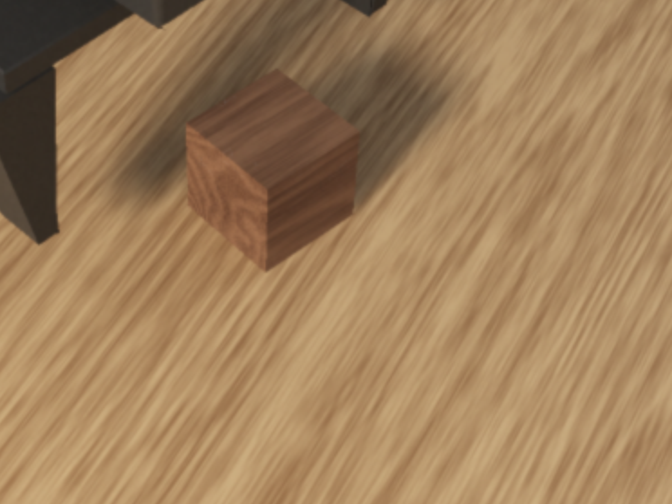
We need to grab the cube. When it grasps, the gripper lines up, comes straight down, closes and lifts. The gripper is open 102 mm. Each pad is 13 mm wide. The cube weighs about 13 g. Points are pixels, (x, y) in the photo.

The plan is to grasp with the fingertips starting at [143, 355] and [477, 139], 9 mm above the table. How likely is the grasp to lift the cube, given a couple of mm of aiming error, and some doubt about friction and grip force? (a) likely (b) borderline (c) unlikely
b
